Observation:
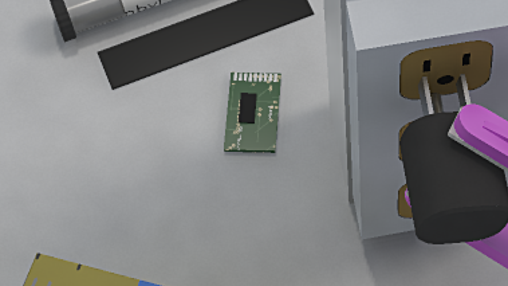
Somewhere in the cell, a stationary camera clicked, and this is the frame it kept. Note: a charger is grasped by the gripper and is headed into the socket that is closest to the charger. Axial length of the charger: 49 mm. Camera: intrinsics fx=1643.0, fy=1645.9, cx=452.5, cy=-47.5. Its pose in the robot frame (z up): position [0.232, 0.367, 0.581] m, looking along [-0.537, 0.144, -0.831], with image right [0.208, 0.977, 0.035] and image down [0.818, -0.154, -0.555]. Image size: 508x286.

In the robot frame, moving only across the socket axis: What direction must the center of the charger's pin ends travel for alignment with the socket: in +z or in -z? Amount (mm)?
+z, 7.7 mm
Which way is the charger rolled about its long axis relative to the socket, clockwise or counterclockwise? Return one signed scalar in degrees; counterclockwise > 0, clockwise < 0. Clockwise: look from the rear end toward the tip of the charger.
-11.4
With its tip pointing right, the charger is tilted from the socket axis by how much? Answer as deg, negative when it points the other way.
1.9
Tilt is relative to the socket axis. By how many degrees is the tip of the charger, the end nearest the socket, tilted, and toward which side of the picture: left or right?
1.9° to the right
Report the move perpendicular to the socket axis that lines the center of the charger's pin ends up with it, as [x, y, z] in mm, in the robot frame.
[0.0, 2.8, 7.7]
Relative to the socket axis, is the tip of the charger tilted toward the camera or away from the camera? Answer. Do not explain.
Toward
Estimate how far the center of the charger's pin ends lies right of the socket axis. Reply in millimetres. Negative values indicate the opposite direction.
-3.9
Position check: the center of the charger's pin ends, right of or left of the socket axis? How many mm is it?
Left, 3.9 mm
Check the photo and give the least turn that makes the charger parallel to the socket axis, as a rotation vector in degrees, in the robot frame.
[0, -2, 2]
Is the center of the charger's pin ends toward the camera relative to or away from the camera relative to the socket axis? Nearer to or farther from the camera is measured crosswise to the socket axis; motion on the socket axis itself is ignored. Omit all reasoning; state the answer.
Away
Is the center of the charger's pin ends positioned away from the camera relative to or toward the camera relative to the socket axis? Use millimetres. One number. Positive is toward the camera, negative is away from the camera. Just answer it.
-7.2
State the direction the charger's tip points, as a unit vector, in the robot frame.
[-1.00, 0.03, 0.04]
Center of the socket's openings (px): [446, 70]
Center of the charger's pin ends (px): [437, 86]
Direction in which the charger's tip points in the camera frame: [-0.18, -0.84, 0.50]
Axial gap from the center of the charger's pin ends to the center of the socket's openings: 1.0 mm
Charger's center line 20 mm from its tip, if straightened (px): [450, 141]
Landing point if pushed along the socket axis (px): [436, 84]
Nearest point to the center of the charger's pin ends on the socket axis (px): [446, 73]
